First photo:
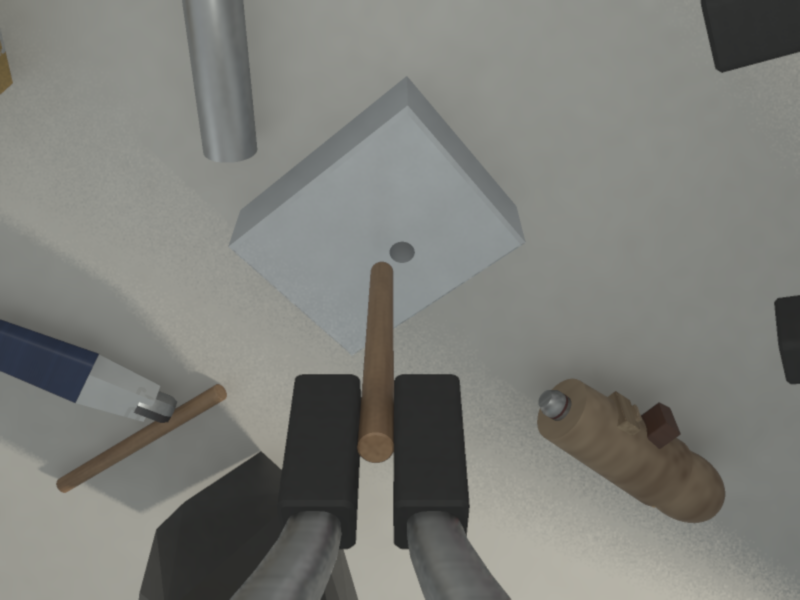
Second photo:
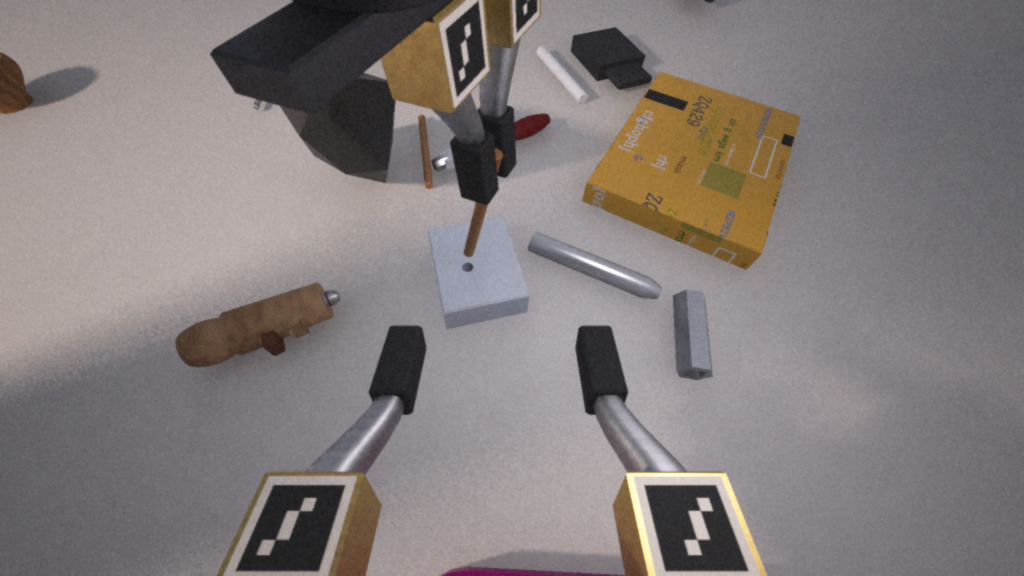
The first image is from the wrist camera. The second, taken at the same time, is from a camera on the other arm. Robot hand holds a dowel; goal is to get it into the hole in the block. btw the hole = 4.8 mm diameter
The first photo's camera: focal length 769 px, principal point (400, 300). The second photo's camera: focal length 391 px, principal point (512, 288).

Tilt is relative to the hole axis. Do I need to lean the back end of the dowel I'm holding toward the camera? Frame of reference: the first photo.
No.

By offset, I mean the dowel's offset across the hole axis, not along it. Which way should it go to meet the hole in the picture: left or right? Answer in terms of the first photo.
Right

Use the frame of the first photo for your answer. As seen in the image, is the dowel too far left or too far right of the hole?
Too far left

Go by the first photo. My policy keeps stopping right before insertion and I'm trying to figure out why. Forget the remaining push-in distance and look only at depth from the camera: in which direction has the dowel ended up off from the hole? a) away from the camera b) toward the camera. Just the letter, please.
a

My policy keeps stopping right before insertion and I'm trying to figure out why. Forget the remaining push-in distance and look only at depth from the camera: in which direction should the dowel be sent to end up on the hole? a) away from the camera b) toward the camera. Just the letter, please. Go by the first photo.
b
